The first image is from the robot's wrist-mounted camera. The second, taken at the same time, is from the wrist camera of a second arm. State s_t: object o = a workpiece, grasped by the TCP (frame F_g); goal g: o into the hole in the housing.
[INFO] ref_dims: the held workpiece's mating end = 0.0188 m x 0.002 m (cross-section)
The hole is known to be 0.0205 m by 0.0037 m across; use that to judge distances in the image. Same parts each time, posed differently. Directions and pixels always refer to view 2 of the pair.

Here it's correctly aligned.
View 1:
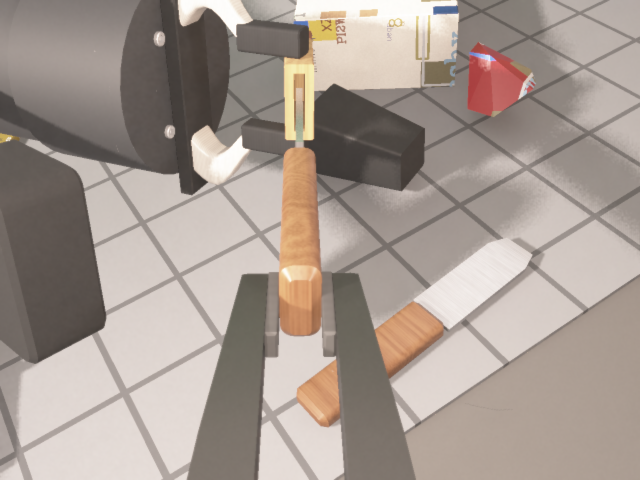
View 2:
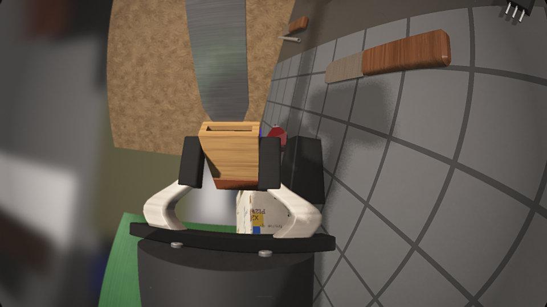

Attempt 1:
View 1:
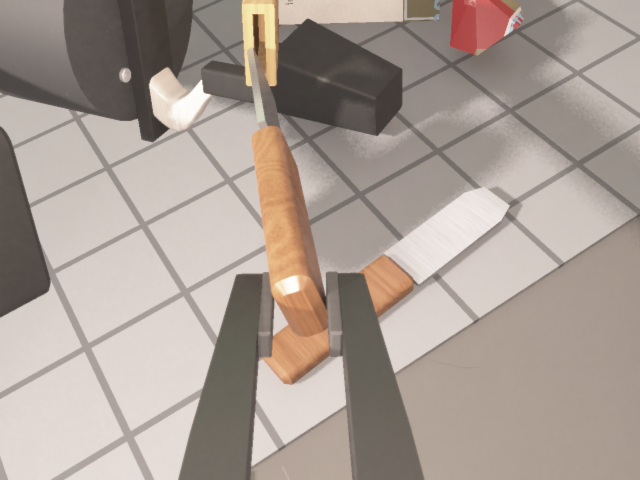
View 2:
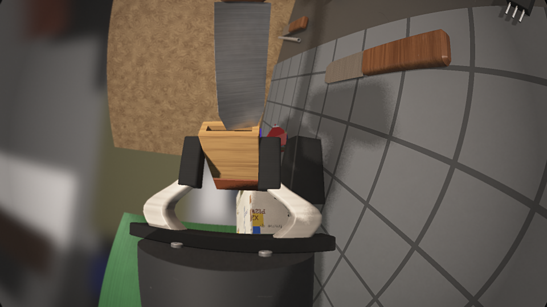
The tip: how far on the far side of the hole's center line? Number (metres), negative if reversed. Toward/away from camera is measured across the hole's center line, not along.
-0.0017
